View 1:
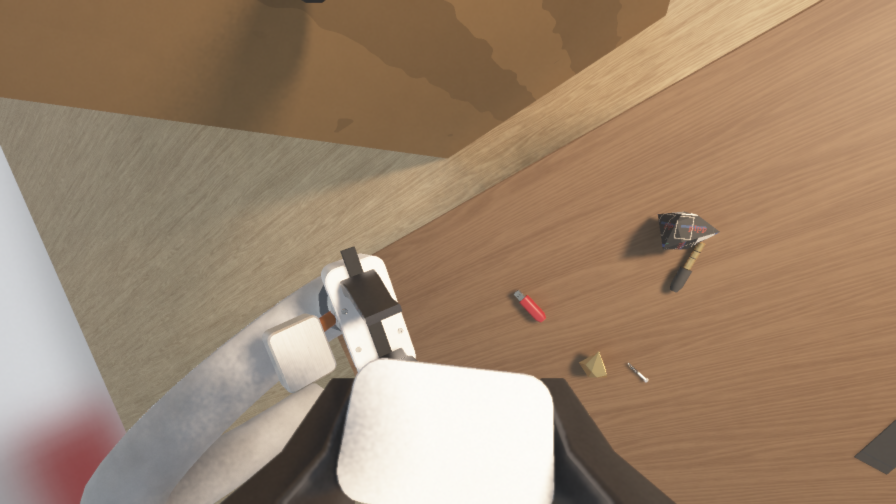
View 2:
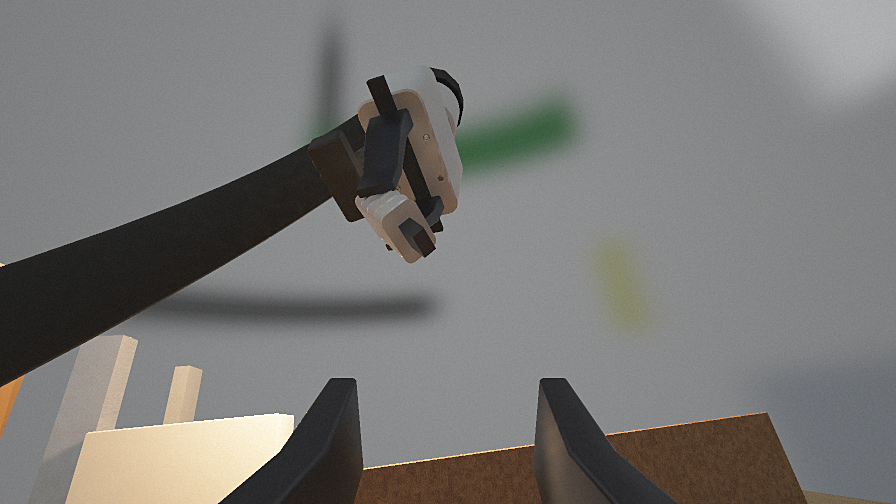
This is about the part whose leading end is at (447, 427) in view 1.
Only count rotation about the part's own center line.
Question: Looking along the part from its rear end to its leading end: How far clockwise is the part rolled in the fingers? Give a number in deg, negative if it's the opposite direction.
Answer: 6
